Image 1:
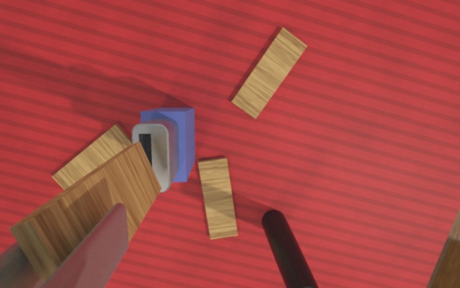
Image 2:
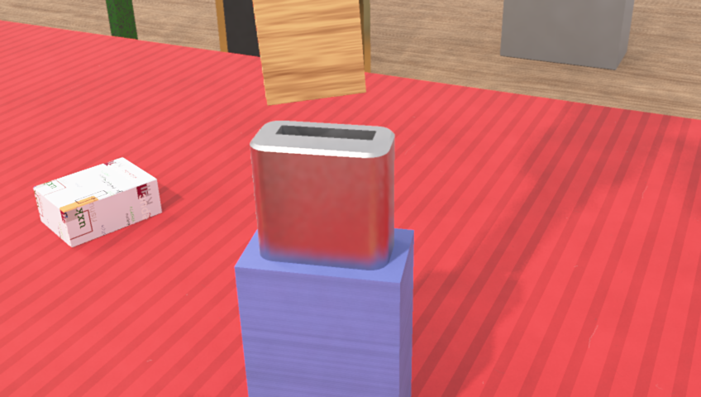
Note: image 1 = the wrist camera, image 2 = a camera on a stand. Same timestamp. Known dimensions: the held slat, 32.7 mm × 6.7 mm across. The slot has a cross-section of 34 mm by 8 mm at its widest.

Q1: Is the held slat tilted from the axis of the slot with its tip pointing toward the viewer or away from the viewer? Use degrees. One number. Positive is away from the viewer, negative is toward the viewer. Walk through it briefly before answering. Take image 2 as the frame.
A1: Tip at (316, 96)
30 mm back along its center line: (306, 5)
If it were straight, that would be at (311, 6)
The difference has a component of 1.2 px away from the viewer
At about 0.82 px/mm, that's 1.2 / 0.82 = 1.5 mm
Its back end leans asin(1.5 / 30) = 3° that way, so its tip points toward the viewer
Answer: -3
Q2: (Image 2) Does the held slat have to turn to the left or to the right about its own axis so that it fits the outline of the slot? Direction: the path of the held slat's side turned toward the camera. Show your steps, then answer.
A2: Across its tip, its midline runs from (266, 102) to (364, 89)
Matched to the slot, that would run from (269, 97) to (364, 95)
So it's rolled about 21° to the right
Answer: Left
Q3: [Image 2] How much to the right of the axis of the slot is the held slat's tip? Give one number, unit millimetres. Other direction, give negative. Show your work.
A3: Tip at (316, 96), slot at (325, 132)
Gap along the axis ≈ 14.6 mm
Pushed straight in, it lands at (317, 136)
Its miss has a component of 8.2 px to the left
Scale that way ≈ 2.92 px/mm
Offset = 8.2 / 2.92 = 2.8 mm
Answer: -2.8
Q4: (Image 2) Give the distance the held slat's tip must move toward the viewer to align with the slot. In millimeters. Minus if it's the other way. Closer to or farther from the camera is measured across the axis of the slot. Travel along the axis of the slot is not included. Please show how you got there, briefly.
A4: Image 2: tip at (316, 96), slot at (325, 132)
Image 1: tip at (146, 167), slot at (145, 158)
Let g be the gap along the axis, d the offset away from image 2's camera, and s the offset to the right in image 2
s ≈ -2.8 mm
In image 2 it looks 12.1 mm out along the axis: 0.92 g + 0.4 d = 12.1
In image 1 it looks 3.1 mm out along the axis: 0.33 g + 0.85 d - 0.4 s = 3.1
Solving: g = 14.6 mm, d = -3.3 mm
Answer: -3.3
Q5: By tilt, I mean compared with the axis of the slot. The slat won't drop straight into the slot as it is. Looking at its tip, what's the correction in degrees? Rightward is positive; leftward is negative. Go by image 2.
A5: -4°
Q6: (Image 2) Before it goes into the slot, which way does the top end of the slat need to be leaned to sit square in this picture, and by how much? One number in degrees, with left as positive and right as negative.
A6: -4°
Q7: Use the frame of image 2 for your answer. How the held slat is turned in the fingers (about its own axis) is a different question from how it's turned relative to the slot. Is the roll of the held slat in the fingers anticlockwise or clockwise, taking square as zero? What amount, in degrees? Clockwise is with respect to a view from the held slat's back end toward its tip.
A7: Anticlockwise, 21°
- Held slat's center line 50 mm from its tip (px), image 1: (113, 203)
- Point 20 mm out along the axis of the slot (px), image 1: (136, 166)
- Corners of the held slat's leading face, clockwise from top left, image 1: (129, 144), (139, 141), (161, 188), (152, 192)
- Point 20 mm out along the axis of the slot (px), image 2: (323, 77)
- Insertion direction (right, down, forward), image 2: [0.02, 0.88, 0.47]
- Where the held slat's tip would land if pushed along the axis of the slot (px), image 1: (151, 161)
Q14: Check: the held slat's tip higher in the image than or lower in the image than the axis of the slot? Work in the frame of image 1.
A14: Lower
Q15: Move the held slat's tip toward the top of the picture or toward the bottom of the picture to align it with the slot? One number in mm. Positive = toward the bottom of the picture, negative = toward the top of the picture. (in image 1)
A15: -1.9
